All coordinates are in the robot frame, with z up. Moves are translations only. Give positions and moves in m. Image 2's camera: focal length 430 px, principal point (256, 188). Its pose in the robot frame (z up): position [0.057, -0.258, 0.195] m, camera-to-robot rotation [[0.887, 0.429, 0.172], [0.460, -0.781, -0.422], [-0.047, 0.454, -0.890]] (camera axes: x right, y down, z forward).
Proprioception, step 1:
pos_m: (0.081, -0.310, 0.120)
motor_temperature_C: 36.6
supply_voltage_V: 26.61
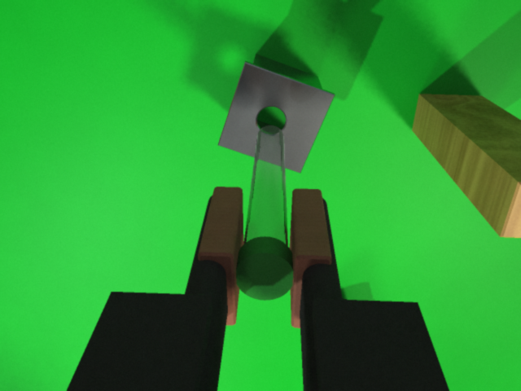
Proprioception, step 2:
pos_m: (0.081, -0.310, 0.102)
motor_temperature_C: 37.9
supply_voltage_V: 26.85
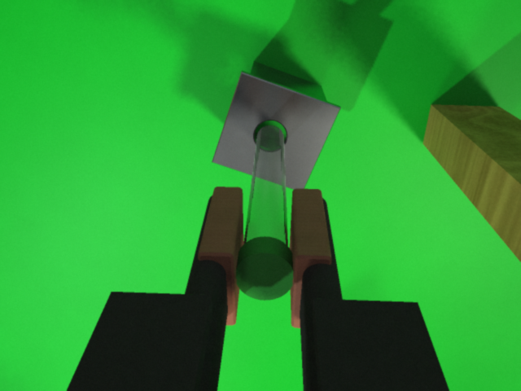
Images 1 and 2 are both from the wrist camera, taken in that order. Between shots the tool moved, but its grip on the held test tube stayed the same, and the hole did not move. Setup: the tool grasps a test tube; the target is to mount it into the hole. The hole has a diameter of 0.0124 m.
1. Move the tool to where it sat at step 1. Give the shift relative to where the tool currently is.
(0.000, 0.000, 0.018)
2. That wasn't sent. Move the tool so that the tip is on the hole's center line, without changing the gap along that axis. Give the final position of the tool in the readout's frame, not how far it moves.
(0.081, -0.310, 0.102)
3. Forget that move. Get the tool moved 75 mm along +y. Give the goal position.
(0.081, -0.235, 0.102)
